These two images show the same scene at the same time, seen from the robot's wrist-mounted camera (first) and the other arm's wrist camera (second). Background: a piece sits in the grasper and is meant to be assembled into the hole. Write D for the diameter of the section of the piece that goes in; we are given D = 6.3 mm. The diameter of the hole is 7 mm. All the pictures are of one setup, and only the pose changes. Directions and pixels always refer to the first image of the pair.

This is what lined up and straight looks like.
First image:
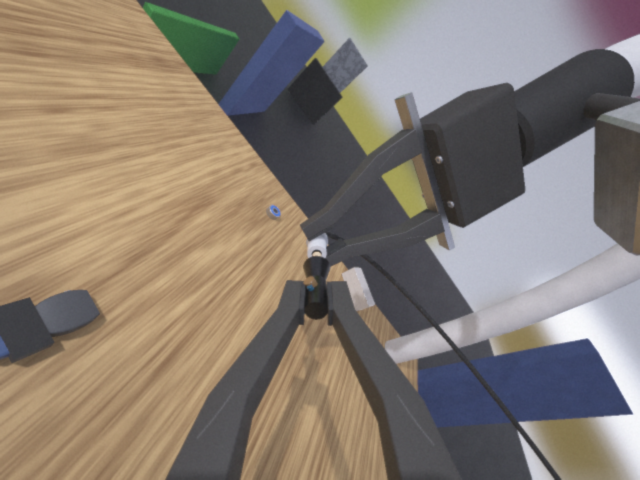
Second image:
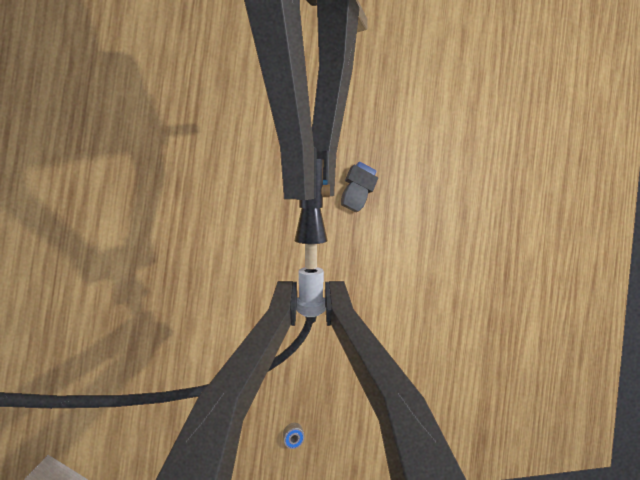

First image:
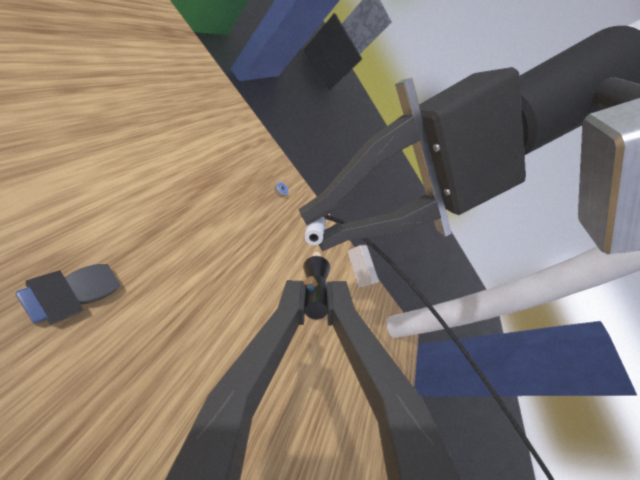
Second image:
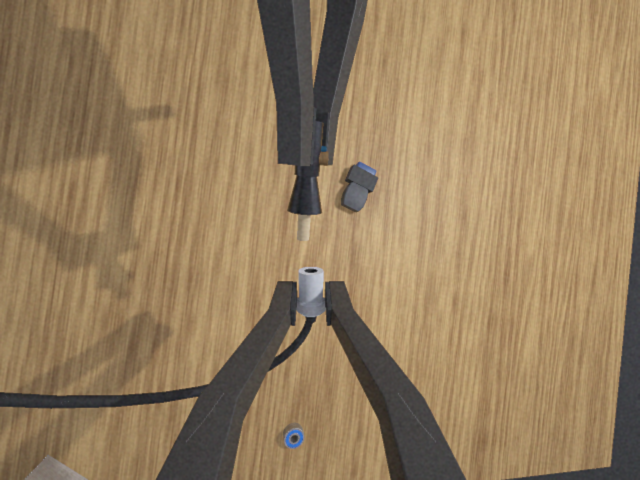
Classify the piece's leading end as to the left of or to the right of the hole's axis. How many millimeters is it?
4 mm right
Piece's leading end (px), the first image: x=316, y=255
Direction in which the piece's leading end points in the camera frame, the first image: [0.03, -0.49, 0.87]

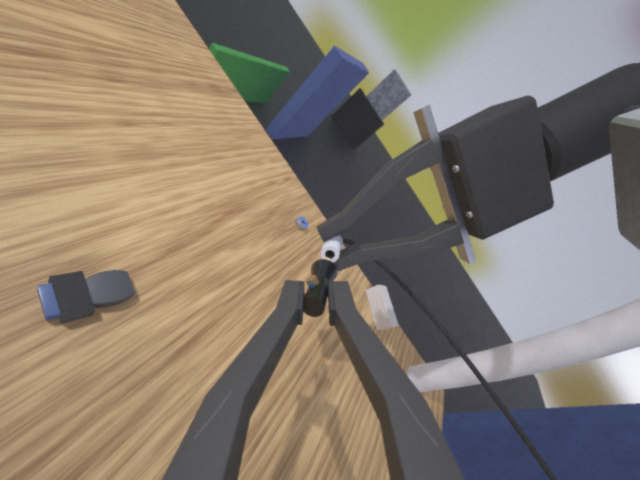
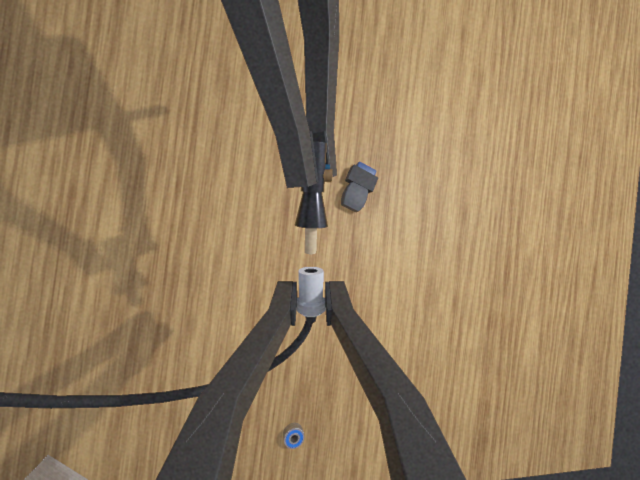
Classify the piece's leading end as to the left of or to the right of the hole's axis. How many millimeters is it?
1 mm left
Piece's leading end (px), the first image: x=326, y=261
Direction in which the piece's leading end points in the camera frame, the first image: [0.18, -0.38, 0.91]

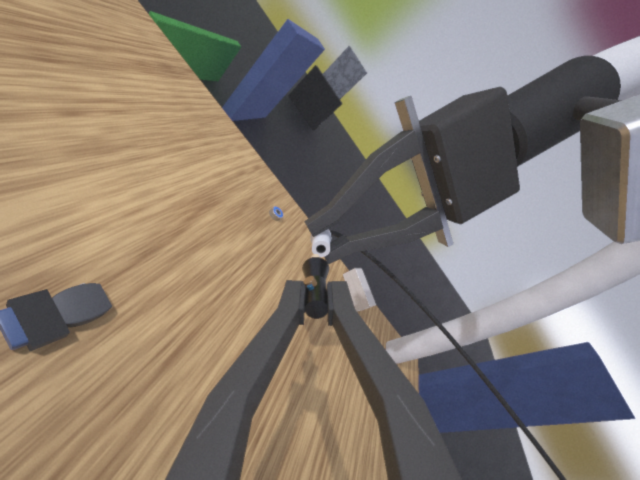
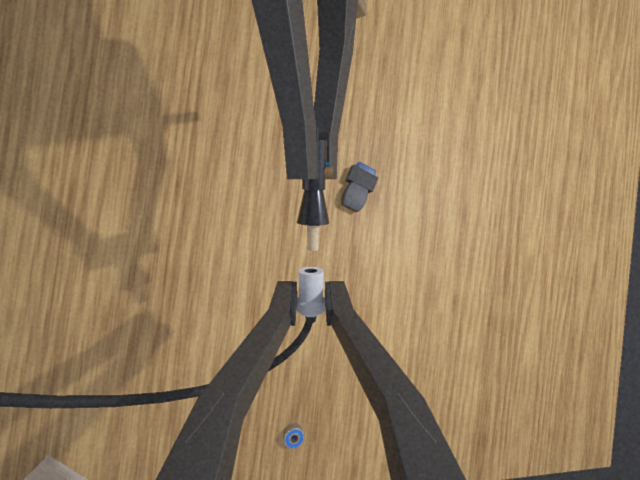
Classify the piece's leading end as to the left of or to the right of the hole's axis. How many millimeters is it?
4 mm left
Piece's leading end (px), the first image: x=315, y=257
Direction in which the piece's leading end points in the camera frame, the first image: [0.01, -0.45, 0.89]

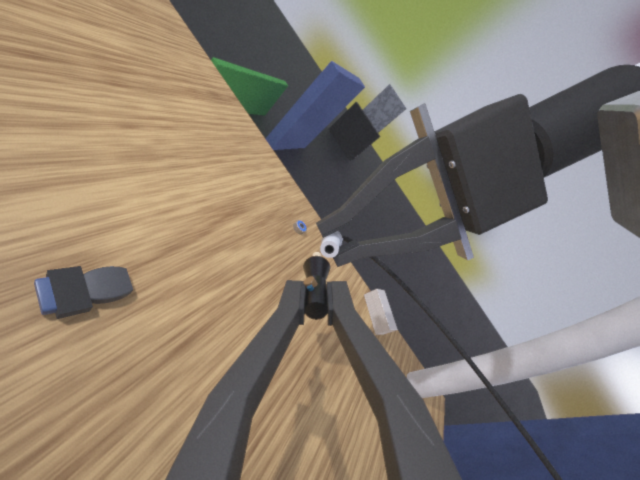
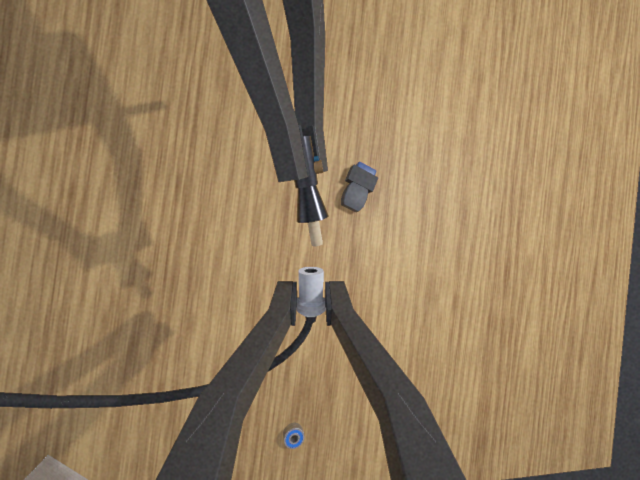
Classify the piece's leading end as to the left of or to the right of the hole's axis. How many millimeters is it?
7 mm left
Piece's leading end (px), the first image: x=316, y=255
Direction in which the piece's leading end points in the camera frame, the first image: [0.03, -0.49, 0.87]

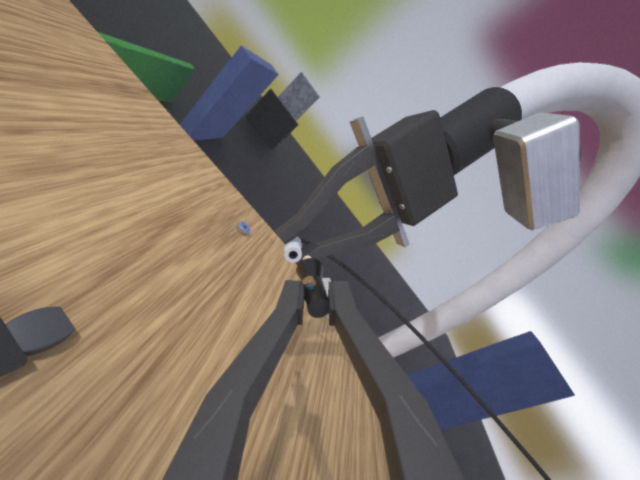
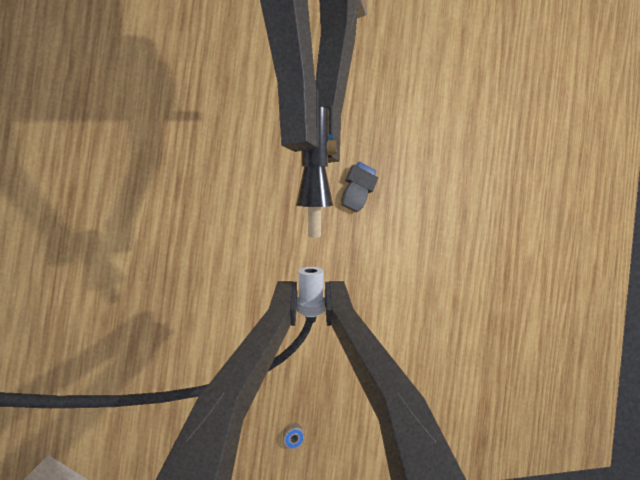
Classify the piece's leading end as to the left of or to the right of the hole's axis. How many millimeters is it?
9 mm right
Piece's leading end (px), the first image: x=307, y=259
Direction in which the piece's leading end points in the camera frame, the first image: [-0.12, -0.42, 0.90]
